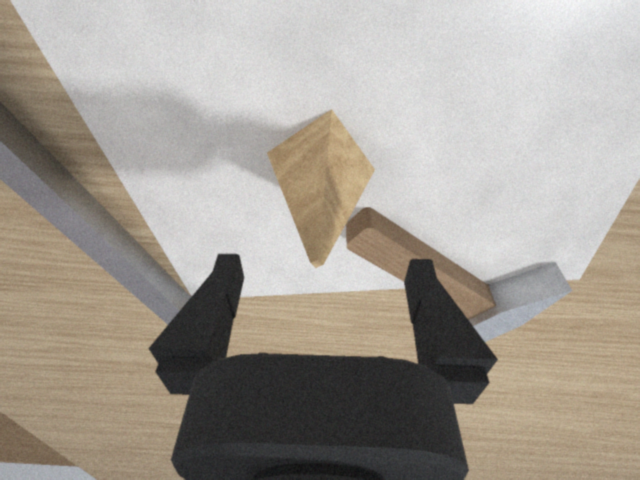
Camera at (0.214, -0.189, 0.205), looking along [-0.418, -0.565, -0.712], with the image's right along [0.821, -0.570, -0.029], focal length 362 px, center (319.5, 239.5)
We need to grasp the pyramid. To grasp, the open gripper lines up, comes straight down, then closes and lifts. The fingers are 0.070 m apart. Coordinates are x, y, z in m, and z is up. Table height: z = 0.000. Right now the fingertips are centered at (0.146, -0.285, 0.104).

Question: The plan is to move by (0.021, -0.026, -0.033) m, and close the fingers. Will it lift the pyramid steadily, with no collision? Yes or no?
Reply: No

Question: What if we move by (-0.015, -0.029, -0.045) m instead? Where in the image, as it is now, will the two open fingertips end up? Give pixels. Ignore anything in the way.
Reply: (272, 244) and (393, 248)

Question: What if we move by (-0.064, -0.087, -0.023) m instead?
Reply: (267, 345) and (370, 348)

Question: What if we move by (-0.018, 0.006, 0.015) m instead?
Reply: (194, 301) and (365, 306)

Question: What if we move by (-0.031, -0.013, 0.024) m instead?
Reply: (201, 350) and (362, 355)
